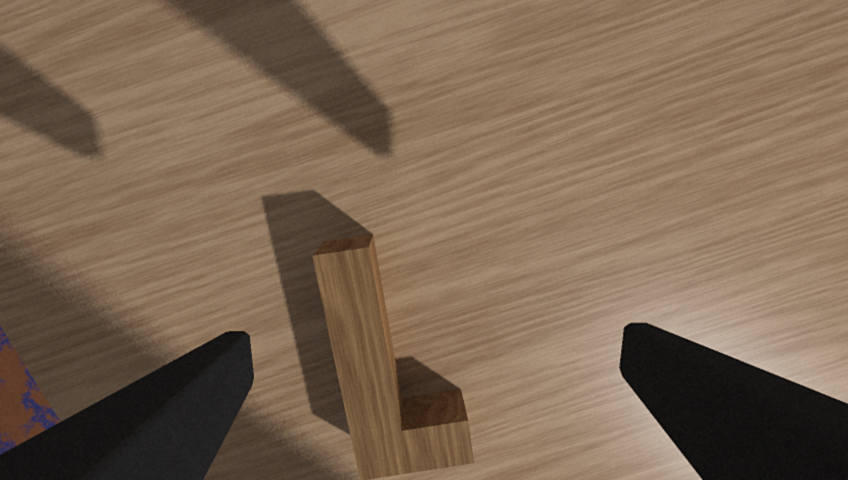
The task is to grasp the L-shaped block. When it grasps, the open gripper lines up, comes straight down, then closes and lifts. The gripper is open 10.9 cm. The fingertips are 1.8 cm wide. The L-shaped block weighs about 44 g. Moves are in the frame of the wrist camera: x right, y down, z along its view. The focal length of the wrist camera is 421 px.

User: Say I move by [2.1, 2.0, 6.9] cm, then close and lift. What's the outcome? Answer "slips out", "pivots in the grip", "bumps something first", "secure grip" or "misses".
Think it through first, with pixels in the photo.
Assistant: Open fingertips: [361, 358] and [597, 353]
Their height above the table: 1.1 cm
Way in: a finger hits the L-shaped block at [356, 359].
Answer: bumps something first

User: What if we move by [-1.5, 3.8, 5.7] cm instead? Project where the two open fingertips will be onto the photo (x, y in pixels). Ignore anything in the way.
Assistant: [272, 408] and [526, 400]

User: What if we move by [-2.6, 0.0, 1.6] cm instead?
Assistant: [192, 342] and [520, 335]

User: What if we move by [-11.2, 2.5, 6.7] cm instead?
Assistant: [64, 371] and [310, 365]

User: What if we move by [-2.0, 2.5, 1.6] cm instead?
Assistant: [210, 418] and [539, 408]

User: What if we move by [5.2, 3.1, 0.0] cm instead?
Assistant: [432, 464] and [795, 451]

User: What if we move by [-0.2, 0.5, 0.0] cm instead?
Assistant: [244, 374] and [614, 364]

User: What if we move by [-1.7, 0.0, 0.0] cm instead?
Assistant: [193, 356] and [565, 347]

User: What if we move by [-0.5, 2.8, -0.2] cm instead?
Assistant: [230, 456] and [607, 443]
